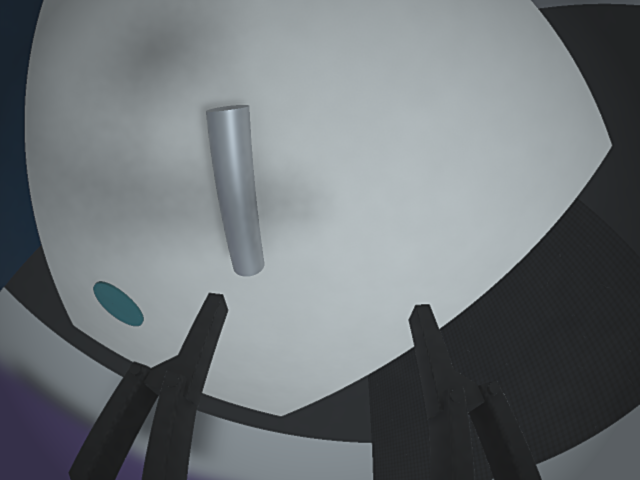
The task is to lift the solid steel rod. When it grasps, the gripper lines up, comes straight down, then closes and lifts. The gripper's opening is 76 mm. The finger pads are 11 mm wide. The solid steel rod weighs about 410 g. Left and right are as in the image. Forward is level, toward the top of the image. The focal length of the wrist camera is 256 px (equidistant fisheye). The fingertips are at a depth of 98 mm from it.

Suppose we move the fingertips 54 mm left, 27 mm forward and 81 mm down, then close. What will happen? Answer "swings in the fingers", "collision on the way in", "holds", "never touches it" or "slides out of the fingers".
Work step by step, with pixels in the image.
Open fingertips: (185, 171) and (297, 170)
Their height above the table: 6 mm
Way in: clear.
The fingers overlap it by 18 mm from their tips.
Width at the pads: 23 mm
Once gripped, the pads press on it head-on.
Weight: about 410 g
Center of mass: (237, 197), 17 mm horizontally from the middle of where it's gripped
The pads can hold that.
Answer: holds
